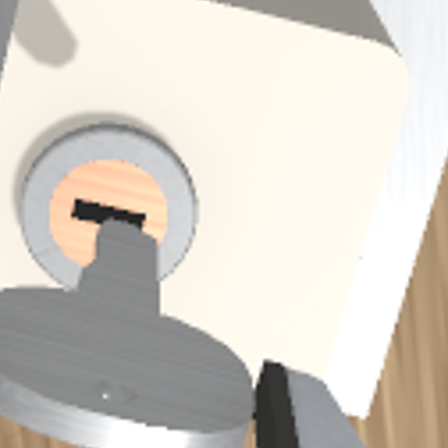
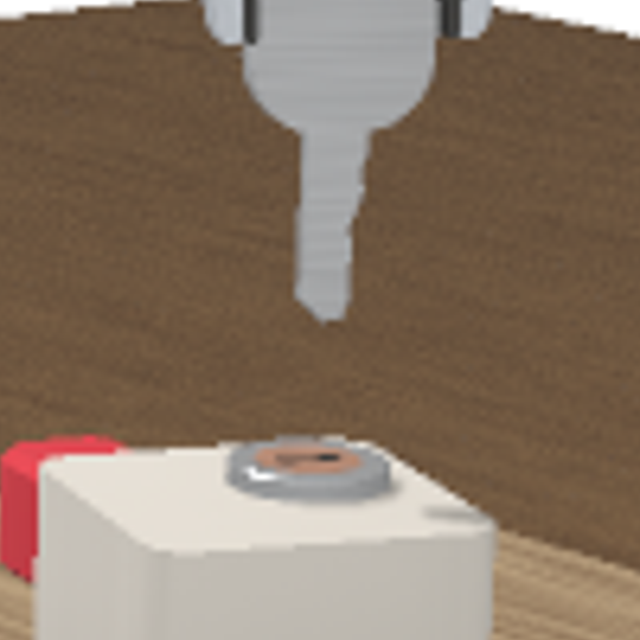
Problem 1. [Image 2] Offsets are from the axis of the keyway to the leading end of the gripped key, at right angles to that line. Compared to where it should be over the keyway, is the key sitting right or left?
right

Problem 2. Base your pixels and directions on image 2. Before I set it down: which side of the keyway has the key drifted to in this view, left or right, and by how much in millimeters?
Right, 2 millimeters

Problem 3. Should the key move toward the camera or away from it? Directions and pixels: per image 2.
away
